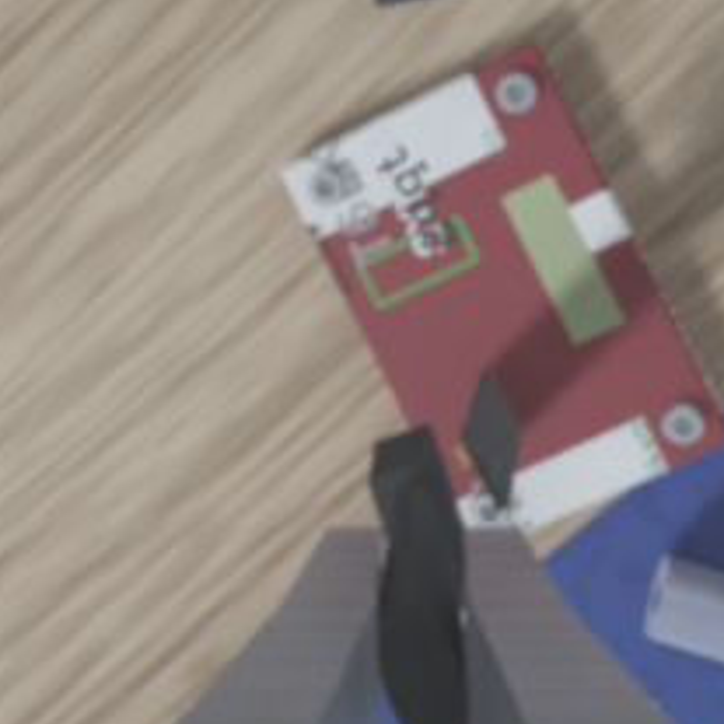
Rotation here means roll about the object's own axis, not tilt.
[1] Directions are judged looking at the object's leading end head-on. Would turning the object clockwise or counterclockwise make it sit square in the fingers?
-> Counterclockwise
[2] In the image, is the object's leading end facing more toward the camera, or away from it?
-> Away
